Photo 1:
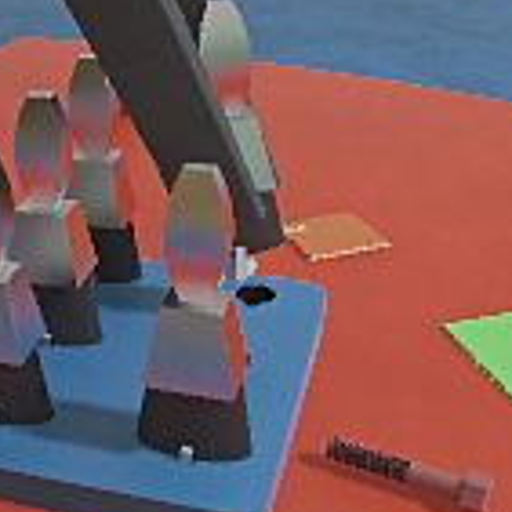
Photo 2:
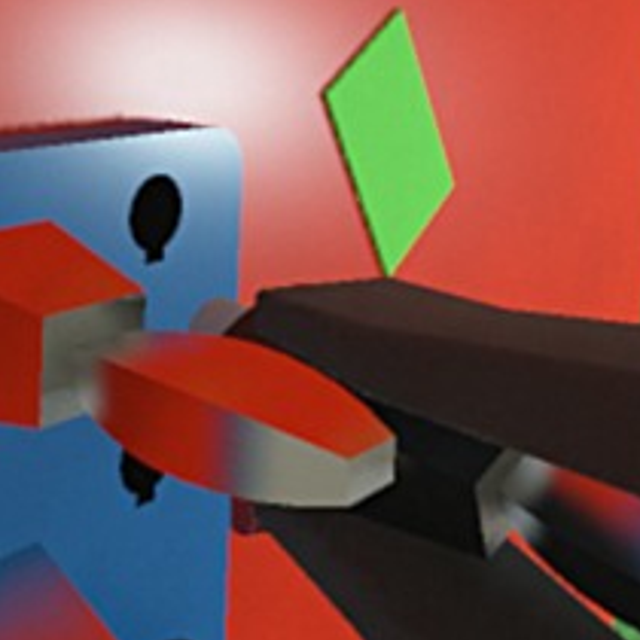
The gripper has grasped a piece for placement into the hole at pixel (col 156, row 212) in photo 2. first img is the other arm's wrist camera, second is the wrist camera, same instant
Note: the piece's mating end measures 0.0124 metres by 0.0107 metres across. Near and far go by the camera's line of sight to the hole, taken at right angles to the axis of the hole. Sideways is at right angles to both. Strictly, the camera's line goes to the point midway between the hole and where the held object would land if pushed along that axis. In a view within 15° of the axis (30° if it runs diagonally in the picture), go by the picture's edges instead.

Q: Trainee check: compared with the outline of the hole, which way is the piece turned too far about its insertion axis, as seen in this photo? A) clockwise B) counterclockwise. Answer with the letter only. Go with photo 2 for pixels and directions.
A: B

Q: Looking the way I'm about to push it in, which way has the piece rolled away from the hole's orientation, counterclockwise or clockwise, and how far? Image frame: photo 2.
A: Counterclockwise, 24°.

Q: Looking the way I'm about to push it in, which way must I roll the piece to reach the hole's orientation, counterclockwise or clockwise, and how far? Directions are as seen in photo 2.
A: Clockwise, 24°.

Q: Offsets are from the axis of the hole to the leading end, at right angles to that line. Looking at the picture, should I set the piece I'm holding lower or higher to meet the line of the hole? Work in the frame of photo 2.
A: higher

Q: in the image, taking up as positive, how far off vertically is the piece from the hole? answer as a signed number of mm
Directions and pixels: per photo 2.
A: -14 mm

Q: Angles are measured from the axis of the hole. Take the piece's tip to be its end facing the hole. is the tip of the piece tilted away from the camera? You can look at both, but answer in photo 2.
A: yes

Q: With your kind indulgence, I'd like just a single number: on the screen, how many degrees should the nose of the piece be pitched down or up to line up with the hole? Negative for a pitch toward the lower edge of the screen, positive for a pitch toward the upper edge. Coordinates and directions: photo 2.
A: -5°

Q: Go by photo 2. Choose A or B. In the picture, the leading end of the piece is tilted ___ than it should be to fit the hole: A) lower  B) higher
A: B
